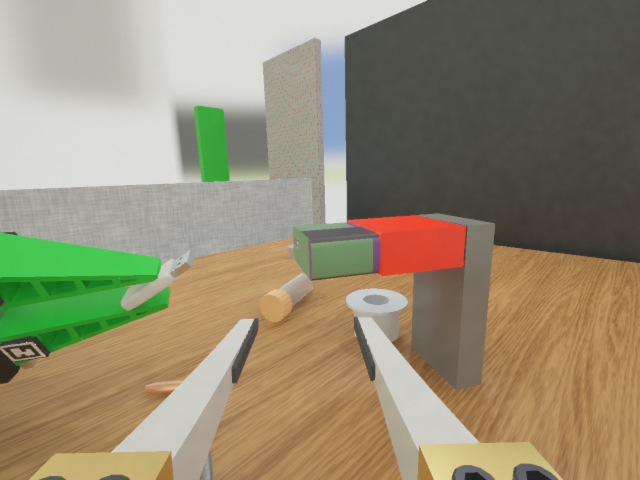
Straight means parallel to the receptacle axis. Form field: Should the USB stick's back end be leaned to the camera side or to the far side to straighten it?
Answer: The back end should be leaned 23° to the camera side.
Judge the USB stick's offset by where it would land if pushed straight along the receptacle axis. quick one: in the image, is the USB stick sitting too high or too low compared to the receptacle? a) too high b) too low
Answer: b
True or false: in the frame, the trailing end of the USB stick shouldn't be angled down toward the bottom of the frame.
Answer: True
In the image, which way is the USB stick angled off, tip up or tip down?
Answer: Tip up
